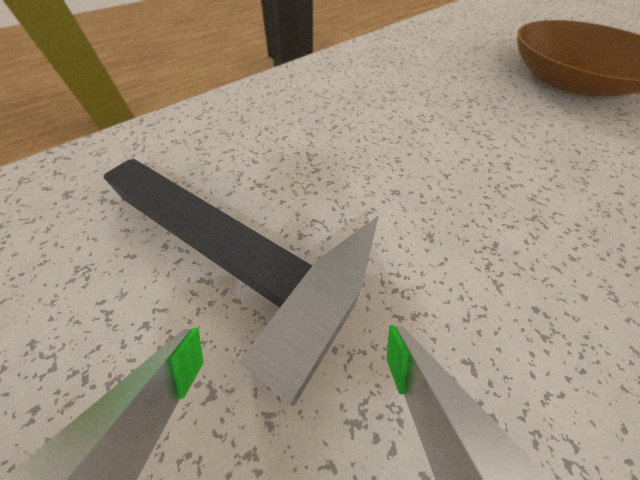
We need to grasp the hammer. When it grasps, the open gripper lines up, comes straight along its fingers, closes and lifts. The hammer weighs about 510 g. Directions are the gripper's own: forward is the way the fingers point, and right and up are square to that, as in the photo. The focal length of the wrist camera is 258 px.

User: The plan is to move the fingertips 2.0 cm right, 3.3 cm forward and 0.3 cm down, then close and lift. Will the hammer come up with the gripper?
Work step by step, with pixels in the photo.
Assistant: Open fingertips: [268, 306] and [407, 304]
Their height above the table: 1.6 cm
Way in: a finger hits the hammer at [255, 355].
Answer: No.

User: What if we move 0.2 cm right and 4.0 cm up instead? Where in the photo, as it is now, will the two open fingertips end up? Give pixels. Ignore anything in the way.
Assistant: [192, 247] and [400, 245]

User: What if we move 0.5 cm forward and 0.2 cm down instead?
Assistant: [207, 342] and [383, 339]
